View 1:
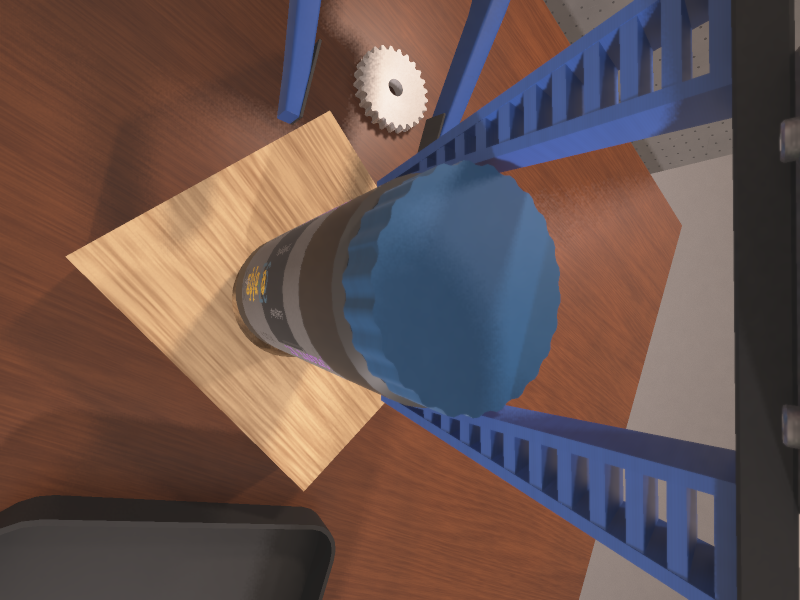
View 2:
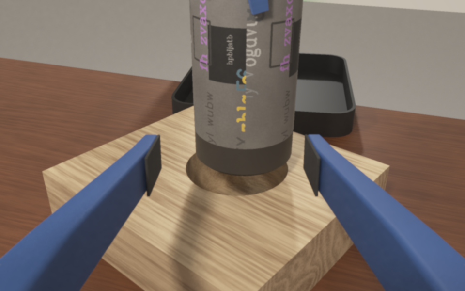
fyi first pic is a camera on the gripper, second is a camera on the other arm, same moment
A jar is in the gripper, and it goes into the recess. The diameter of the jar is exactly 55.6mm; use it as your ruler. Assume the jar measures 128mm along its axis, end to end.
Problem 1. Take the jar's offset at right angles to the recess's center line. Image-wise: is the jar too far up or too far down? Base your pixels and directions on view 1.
Too far up
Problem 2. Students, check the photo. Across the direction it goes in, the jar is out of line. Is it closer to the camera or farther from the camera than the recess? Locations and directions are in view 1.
Closer
